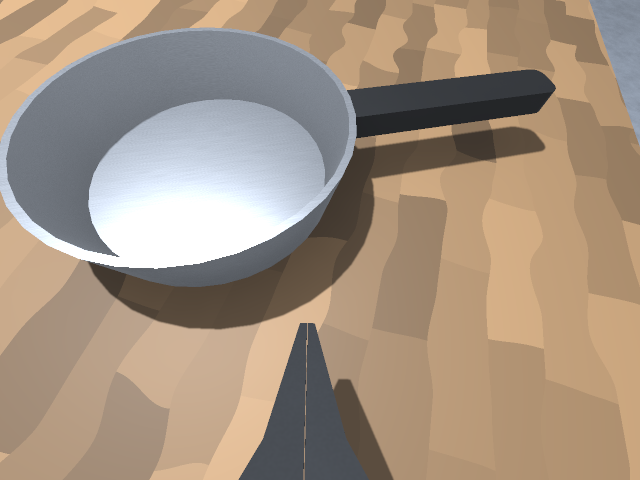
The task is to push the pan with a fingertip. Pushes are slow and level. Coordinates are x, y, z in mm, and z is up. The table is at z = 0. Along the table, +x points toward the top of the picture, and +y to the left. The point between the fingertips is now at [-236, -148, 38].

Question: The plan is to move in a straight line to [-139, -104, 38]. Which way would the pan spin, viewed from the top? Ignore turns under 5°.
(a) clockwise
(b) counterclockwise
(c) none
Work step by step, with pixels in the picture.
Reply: The push goes from [306, 344] to [219, 133].
In the picture, it goes mostly up.
The center of mass is at [223, 156]. Projected to the push's height, it's at [211, 121].
The push's line passes through the center of mass.
Pushing up, through the center of mass, slides it with almost no turn.
Answer: c

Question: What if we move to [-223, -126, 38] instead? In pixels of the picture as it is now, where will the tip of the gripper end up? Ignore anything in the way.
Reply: [243, 304]

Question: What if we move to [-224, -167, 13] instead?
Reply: [352, 328]
